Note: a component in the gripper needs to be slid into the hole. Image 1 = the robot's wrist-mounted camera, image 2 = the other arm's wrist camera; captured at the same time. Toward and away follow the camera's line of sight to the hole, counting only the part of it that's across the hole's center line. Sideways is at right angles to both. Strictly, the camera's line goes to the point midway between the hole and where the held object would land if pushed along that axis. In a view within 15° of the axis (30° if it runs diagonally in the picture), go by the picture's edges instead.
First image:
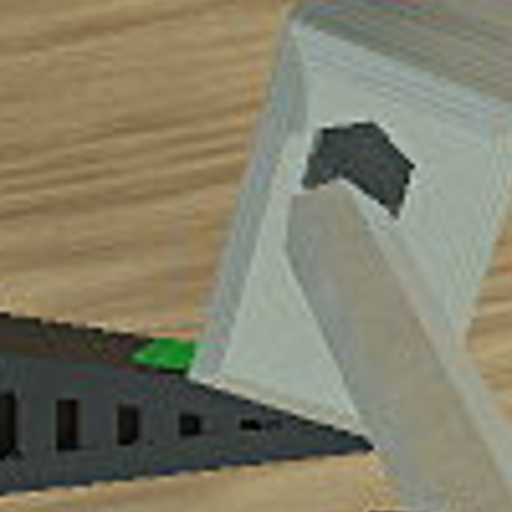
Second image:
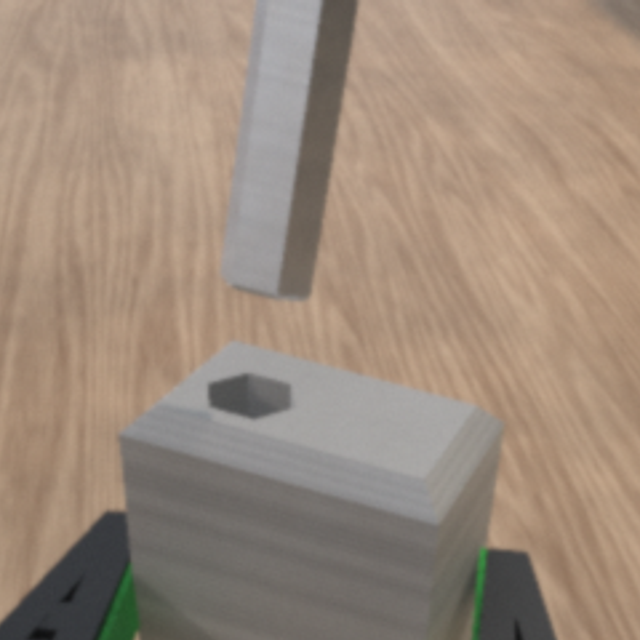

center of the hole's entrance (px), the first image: [357, 174]
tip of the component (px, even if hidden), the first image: [334, 227]
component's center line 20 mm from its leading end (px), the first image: [396, 348]
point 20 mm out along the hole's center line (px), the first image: [323, 250]
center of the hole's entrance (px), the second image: [251, 395]
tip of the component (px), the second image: [264, 291]
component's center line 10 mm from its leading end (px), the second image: [283, 161]
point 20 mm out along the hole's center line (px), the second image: [247, 158]
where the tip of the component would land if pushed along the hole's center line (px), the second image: [264, 400]
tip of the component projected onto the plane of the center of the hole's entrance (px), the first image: [350, 191]
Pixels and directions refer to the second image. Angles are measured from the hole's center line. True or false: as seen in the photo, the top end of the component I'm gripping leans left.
False
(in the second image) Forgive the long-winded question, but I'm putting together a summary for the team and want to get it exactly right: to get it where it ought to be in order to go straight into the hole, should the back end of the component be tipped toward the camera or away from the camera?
Toward
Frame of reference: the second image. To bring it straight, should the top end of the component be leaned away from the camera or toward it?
Lean it 16.1 degrees toward the camera.
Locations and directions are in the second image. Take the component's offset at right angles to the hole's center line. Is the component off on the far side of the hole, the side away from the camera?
No
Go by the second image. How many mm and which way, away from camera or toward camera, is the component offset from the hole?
0.7 mm toward the camera.
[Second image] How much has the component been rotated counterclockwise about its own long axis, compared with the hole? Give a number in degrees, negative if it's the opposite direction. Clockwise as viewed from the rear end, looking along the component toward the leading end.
+8.6
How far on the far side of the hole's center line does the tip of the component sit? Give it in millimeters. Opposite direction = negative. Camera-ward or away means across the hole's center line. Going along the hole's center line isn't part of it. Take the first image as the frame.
+1.4
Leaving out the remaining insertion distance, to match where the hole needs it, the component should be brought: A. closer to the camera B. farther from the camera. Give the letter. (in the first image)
A
